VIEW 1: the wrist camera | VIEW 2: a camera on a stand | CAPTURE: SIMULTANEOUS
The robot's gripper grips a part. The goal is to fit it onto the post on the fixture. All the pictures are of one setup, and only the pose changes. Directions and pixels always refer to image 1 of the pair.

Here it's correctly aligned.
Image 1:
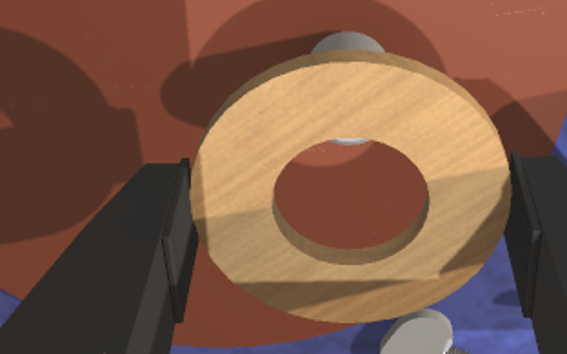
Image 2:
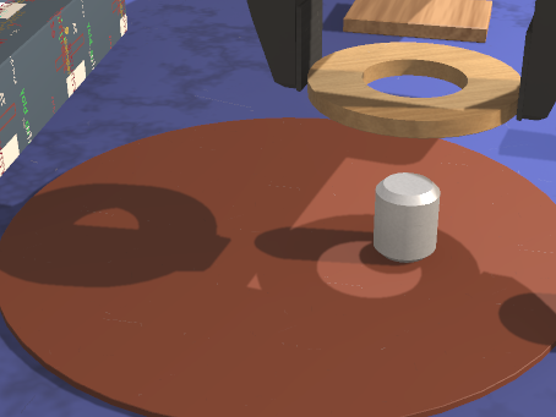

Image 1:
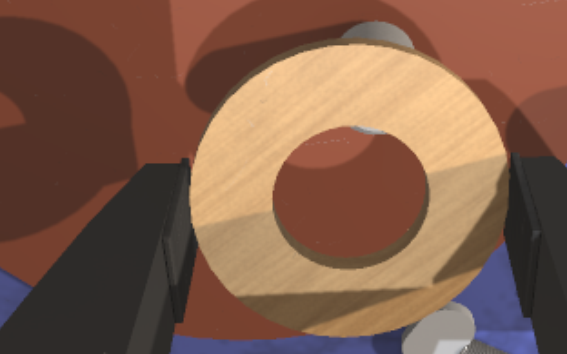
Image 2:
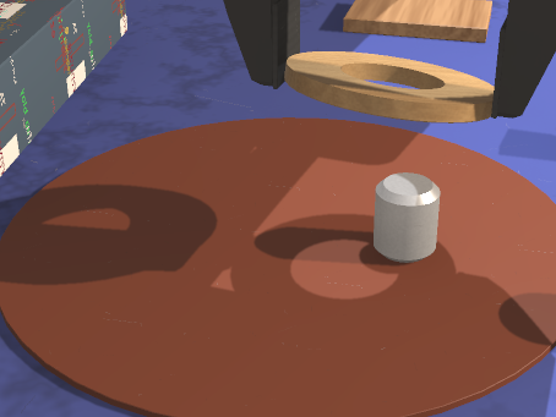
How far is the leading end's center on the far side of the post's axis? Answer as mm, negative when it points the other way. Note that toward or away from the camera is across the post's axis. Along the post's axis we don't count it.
1.9
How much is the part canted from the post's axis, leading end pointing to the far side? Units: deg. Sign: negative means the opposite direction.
11
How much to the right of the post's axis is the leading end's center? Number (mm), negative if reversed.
-5.8
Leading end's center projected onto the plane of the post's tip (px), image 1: [347, 112]
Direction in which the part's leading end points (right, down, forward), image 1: [-0.07, -0.37, 0.93]

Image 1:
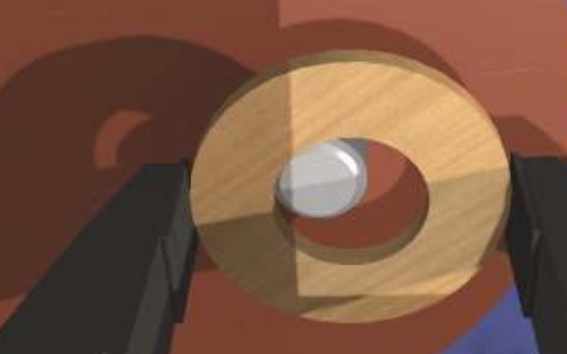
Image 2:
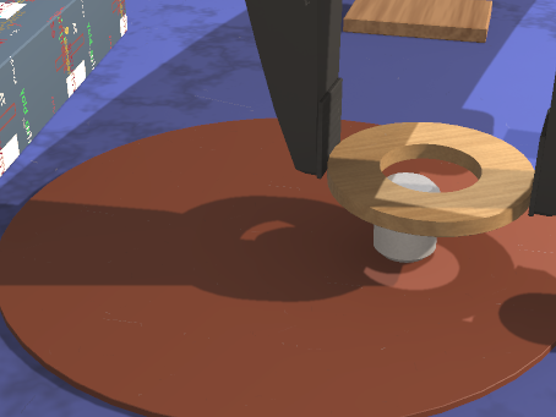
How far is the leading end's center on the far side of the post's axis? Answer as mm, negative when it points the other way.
-0.3
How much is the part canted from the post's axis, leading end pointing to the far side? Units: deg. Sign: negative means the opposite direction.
-2
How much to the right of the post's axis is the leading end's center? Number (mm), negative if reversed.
5.6
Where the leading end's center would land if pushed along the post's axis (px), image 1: [350, 184]
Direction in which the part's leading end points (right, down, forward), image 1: [0.00, -0.54, 0.84]
